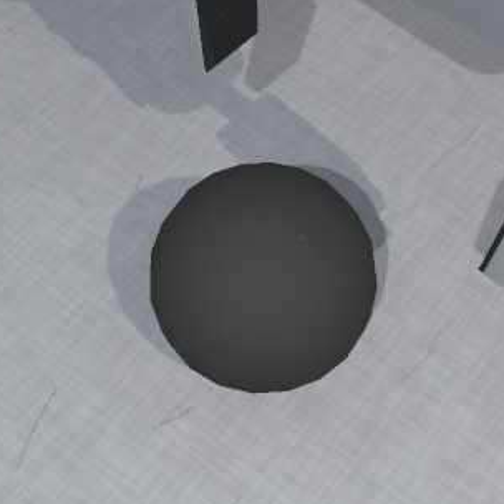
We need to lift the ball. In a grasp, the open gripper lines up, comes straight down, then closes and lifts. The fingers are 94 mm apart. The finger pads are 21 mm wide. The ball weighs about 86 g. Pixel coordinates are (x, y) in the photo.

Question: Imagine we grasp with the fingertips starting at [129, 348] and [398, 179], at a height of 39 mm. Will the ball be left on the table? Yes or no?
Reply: No
